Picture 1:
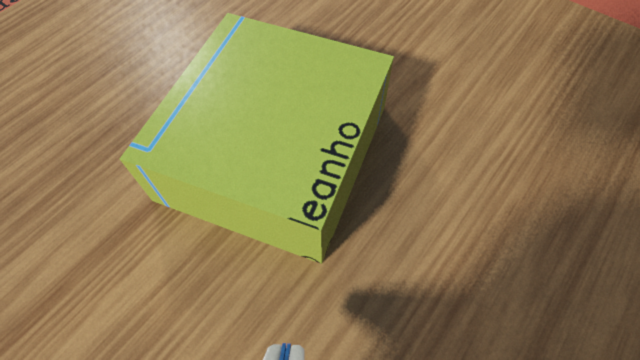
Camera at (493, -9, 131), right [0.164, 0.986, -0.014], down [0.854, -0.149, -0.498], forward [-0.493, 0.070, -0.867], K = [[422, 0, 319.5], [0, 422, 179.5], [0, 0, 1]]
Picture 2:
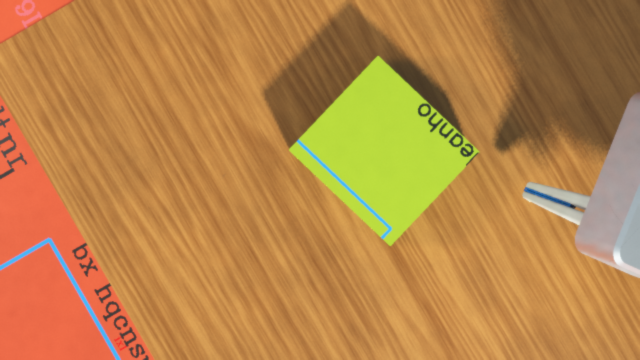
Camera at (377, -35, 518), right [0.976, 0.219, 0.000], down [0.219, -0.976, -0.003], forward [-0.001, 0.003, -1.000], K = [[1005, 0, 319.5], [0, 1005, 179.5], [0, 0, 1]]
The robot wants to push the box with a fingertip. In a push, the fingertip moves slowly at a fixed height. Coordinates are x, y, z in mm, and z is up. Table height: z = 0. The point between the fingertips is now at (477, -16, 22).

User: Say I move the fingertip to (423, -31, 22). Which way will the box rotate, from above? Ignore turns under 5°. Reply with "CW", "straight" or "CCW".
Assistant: CW

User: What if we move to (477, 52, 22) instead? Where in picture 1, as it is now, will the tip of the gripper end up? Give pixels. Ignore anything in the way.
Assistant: (556, 303)

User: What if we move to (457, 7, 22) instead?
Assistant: (361, 255)

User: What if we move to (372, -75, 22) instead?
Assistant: (86, 67)
